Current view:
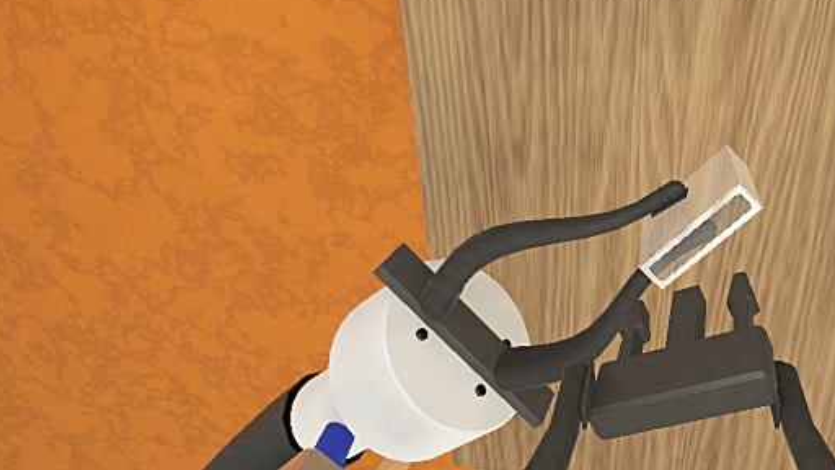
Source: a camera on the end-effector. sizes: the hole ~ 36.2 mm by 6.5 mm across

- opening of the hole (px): (699, 238)
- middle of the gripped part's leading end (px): (690, 295)
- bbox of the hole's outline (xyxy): [647, 192, 753, 282]
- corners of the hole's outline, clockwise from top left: (647, 268), (739, 192), (753, 207), (662, 282)
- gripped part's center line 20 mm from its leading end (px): (684, 345)
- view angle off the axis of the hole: 25°
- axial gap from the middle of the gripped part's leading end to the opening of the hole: 23.8 mm
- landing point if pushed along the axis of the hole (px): (687, 254)
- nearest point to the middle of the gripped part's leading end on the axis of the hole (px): (704, 278)
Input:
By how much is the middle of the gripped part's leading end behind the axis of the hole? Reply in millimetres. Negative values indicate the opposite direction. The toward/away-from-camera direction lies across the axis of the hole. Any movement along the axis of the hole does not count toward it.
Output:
4.8
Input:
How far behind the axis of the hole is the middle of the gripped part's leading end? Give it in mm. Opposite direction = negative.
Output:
4.8
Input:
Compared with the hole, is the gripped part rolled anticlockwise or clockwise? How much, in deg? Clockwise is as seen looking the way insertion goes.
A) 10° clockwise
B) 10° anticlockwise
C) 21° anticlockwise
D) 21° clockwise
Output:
D
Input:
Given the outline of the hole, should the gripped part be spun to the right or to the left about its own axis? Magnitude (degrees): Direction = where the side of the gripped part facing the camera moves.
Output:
21° left
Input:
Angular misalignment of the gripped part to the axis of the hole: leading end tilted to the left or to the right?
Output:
right
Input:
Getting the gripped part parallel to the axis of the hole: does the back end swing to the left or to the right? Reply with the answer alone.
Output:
right
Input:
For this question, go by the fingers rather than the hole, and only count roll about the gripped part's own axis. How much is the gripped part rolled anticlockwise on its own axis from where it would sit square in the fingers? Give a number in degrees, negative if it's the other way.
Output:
20
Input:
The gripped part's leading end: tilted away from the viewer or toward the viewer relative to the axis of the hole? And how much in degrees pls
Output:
3° toward
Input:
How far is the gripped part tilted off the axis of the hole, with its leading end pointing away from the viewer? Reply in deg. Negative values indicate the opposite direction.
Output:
-3
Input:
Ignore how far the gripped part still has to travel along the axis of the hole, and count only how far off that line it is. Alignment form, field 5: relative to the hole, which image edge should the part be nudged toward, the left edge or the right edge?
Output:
Right edge
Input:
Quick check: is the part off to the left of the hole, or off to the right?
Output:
It's off to the left.
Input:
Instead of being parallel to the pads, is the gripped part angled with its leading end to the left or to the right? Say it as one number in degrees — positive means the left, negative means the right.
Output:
-5
